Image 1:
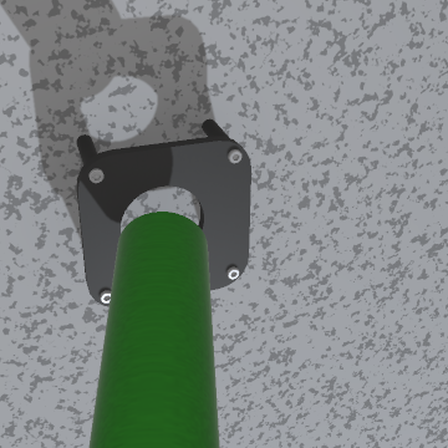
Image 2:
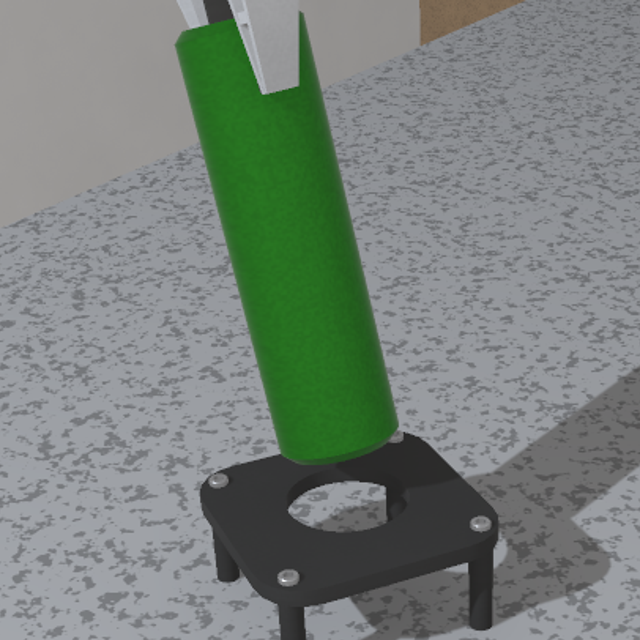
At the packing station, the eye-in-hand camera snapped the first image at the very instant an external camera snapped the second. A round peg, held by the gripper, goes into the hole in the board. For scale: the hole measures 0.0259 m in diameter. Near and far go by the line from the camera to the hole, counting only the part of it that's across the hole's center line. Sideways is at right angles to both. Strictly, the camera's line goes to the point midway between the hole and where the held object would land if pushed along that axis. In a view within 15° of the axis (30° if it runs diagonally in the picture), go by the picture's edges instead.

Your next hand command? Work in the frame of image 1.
Swing the round peg's back end 16° right, pivoting on its tip. Shift the round peg 2 mm right and 1 mm to the far side. Then slide it straight in.
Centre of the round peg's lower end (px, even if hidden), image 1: [162, 244]
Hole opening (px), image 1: [163, 224]
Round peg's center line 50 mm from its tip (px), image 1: [157, 389]
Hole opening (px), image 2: [347, 498]
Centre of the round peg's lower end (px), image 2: [341, 446]
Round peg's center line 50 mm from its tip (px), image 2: [283, 208]
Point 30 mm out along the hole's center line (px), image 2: [340, 369]
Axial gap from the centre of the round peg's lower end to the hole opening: 11 mm
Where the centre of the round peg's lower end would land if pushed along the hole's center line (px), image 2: [344, 491]
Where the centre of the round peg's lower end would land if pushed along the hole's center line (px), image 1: [153, 224]
